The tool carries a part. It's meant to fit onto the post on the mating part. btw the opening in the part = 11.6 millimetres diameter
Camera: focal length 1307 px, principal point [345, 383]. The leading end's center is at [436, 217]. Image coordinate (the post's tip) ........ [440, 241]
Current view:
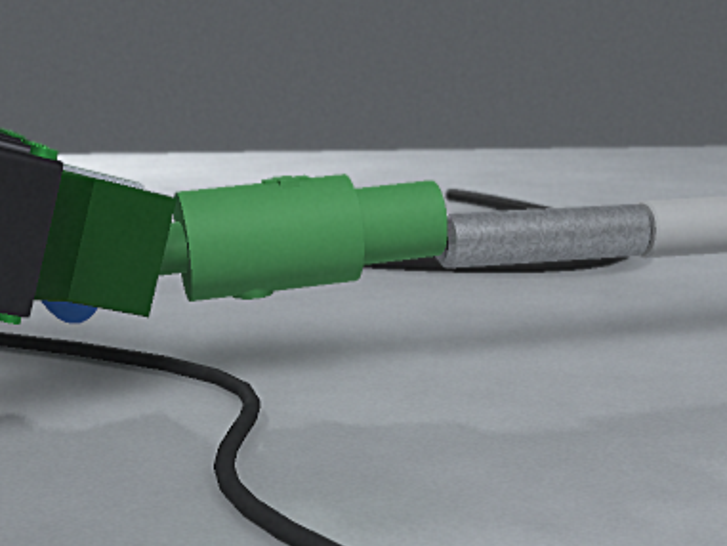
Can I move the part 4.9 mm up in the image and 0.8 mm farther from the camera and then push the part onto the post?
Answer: No. That move goes the wrong way. Tilt the part's rear end 3.4 degrees up in the image and 5.6 degrees closer to the camera, pivoting on its leading end. Move the part 4.9 mm down in the image and 0.8 mm farther from the camera. Then push it straight on.
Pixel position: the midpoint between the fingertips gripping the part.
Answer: [143, 245]
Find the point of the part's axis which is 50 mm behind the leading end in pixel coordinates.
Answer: [194, 245]
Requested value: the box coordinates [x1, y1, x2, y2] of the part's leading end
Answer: [424, 179, 448, 255]
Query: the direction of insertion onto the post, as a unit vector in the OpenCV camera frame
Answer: [0.94, -0.09, 0.32]
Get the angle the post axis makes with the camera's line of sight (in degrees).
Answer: 66.9 degrees
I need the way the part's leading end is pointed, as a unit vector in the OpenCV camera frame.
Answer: [0.97, -0.14, 0.22]
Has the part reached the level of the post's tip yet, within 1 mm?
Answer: yes
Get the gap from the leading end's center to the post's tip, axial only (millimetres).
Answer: 1.0 mm
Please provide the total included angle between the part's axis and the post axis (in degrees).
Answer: 6.5 degrees
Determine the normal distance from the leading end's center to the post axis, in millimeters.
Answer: 4.9 mm
